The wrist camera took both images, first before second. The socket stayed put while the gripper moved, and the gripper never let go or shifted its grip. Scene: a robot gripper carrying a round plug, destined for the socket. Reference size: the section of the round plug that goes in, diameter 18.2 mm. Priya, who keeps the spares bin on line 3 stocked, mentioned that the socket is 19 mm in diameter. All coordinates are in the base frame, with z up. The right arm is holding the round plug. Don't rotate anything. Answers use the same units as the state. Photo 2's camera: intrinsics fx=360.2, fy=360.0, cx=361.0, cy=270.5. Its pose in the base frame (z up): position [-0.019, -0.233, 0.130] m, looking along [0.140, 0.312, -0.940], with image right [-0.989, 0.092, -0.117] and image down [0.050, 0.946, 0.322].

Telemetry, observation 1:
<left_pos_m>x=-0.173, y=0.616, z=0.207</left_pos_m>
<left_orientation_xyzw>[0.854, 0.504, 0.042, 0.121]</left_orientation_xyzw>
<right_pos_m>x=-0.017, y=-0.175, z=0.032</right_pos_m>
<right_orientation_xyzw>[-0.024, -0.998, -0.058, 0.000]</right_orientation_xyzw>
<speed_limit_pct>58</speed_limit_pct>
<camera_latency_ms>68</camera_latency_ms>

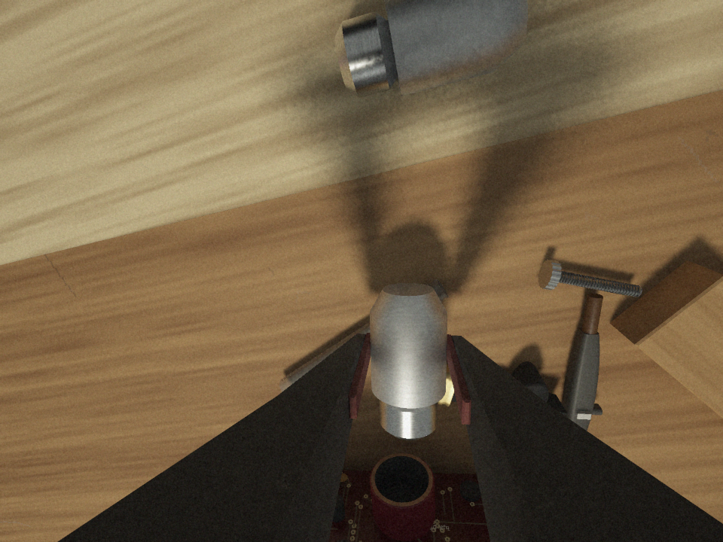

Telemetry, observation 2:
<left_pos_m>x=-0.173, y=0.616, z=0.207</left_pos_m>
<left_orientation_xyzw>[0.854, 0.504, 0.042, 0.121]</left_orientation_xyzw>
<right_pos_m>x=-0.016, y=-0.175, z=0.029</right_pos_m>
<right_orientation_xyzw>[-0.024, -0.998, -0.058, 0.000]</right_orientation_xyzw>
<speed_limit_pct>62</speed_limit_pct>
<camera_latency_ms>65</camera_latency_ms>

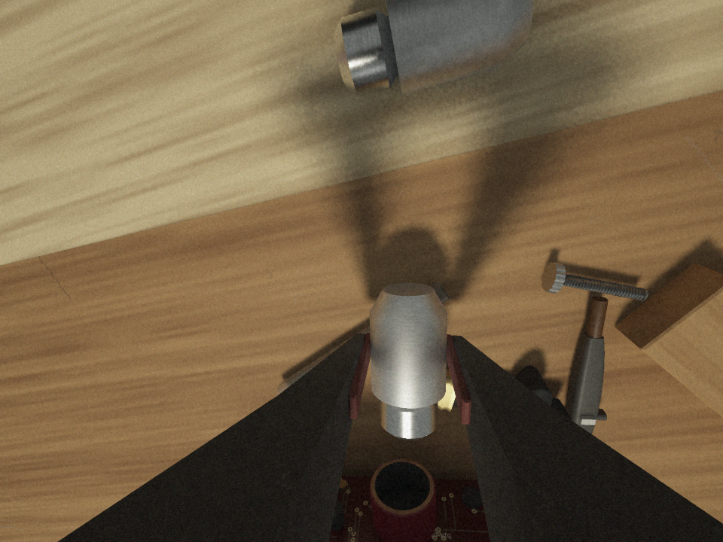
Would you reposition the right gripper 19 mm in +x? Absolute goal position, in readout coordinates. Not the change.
x=0.003, y=-0.175, z=0.029
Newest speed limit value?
62%
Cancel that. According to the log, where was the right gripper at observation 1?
x=-0.017, y=-0.175, z=0.032
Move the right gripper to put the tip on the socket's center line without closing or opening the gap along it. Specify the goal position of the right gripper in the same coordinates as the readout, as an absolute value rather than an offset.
x=-0.013, y=-0.175, z=0.028
